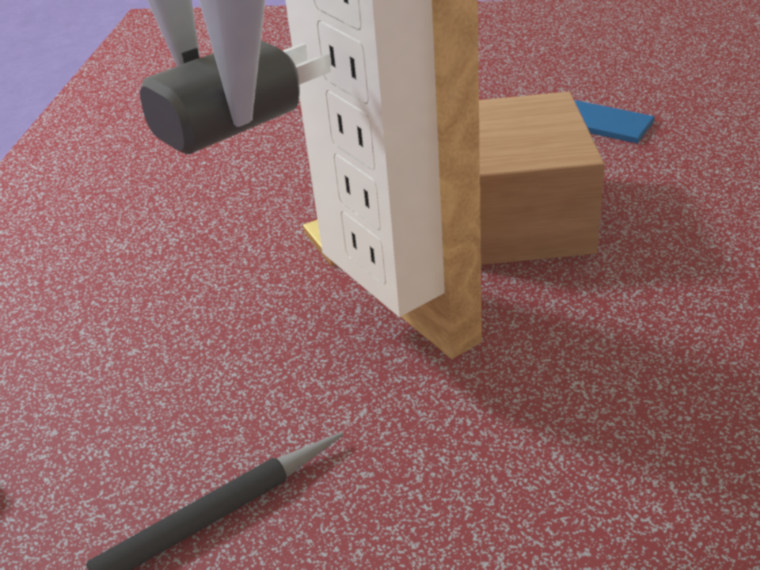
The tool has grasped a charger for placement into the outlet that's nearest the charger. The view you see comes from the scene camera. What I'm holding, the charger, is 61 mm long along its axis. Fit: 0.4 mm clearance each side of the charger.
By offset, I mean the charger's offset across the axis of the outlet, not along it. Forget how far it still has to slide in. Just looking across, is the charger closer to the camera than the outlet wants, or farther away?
farther away
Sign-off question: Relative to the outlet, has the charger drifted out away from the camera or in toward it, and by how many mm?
Out away from the camera, 2.9 mm
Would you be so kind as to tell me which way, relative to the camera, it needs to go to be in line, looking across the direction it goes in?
Toward the camera
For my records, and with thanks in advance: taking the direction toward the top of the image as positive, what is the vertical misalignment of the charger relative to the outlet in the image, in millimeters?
+4.4 mm
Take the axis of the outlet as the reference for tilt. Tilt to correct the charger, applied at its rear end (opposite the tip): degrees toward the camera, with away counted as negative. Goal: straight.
-7°
